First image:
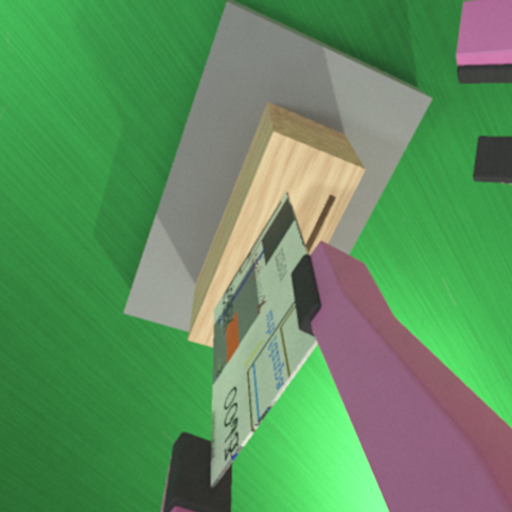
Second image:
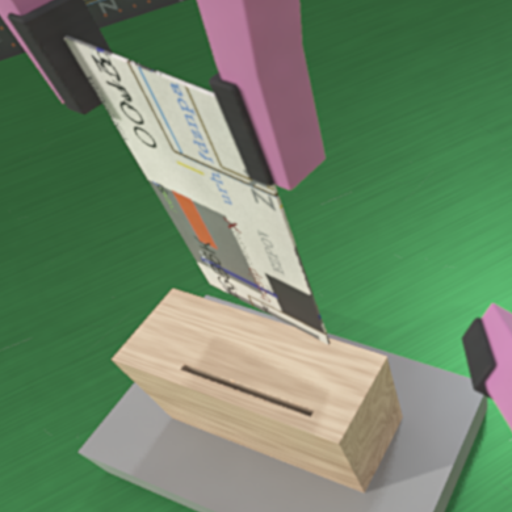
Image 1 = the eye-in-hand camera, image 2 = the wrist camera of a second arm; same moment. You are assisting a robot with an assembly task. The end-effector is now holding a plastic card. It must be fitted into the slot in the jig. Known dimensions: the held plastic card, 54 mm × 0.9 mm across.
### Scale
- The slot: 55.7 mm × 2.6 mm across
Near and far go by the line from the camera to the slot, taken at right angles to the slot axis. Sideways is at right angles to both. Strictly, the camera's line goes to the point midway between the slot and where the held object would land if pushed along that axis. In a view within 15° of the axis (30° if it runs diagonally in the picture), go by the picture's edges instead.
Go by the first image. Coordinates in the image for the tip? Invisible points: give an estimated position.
(249, 253)
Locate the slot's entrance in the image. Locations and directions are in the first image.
(303, 256)
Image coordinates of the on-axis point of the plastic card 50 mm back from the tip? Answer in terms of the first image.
(257, 327)
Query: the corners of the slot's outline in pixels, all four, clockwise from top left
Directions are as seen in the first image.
(330, 194), (336, 196), (280, 310), (274, 309)
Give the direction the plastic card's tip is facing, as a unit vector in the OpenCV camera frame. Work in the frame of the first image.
[-0.12, -0.48, 0.87]
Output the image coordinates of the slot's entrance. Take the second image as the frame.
(245, 389)
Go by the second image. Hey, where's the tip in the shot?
(268, 312)
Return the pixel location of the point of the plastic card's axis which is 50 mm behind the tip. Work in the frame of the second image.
(213, 200)
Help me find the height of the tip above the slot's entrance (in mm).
15.5 mm
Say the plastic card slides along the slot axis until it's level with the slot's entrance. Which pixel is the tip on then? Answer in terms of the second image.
(281, 338)
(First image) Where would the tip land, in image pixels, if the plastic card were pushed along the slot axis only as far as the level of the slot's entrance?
(248, 235)
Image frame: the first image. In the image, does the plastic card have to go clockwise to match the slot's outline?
No.
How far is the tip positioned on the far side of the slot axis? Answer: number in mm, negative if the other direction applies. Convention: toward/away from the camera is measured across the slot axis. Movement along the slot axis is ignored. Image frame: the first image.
-12.3
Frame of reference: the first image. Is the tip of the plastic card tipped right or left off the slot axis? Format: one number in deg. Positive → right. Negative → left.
-2.2
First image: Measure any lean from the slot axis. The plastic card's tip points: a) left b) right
a
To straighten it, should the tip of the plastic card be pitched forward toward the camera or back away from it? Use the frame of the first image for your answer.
The tip should be pitched forward toward the camera.
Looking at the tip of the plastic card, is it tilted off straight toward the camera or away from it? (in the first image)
Away
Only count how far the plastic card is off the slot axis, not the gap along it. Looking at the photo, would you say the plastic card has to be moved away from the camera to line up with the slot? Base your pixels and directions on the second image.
No
